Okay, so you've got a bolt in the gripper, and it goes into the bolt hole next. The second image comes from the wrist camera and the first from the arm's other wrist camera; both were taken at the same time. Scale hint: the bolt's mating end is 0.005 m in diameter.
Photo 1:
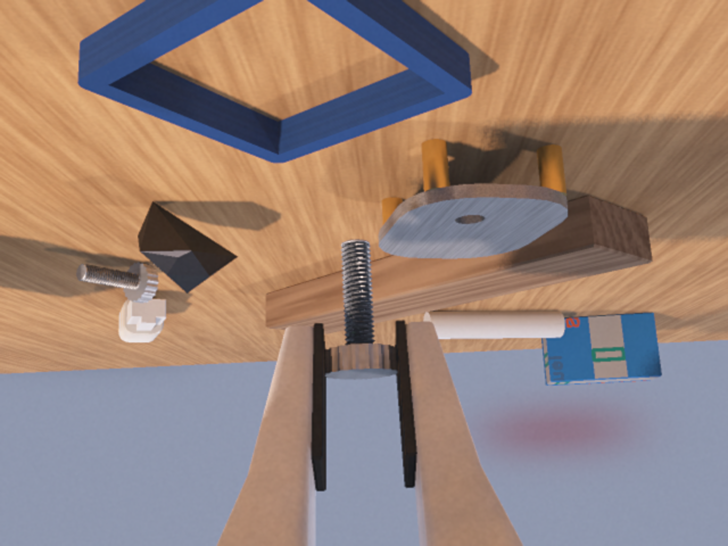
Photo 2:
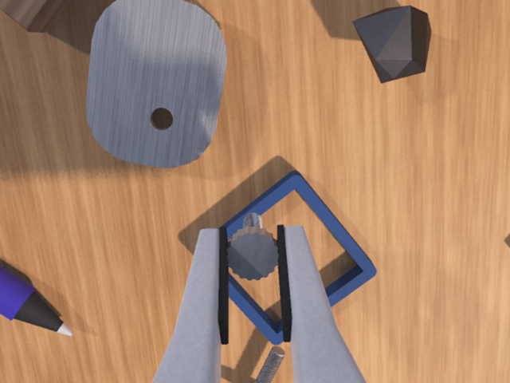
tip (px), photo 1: x=355, y=243
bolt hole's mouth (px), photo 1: x=470, y=219
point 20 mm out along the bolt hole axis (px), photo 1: x=477, y=315
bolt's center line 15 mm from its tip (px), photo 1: x=359, y=331
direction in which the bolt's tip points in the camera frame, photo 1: [-0.05, -0.96, 0.27]
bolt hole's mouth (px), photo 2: x=161, y=119
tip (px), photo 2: x=252, y=220
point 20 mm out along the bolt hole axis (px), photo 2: x=148, y=131
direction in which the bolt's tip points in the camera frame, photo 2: [-0.01, -0.32, 0.95]
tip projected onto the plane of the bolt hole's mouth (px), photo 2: x=252, y=207
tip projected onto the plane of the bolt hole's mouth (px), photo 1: x=352, y=178
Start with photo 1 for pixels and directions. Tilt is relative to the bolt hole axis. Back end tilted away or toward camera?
toward
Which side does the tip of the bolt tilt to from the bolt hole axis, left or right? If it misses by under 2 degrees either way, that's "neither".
neither
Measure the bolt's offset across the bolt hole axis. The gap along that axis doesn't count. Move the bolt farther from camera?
Yes
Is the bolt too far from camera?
No
